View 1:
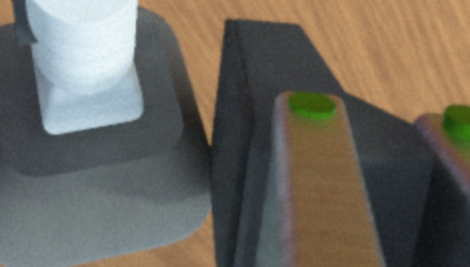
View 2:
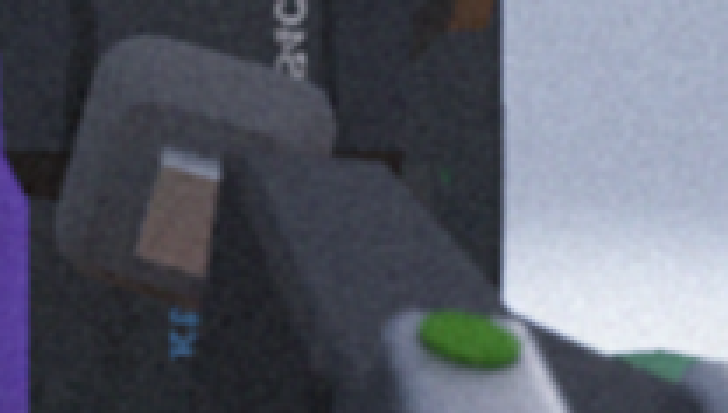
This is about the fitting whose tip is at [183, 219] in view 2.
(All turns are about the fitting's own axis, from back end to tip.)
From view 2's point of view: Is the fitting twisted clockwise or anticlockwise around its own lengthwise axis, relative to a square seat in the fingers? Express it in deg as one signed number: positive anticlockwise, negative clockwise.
-17
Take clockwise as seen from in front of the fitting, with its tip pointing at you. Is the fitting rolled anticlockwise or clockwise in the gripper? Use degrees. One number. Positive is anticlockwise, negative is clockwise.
-17
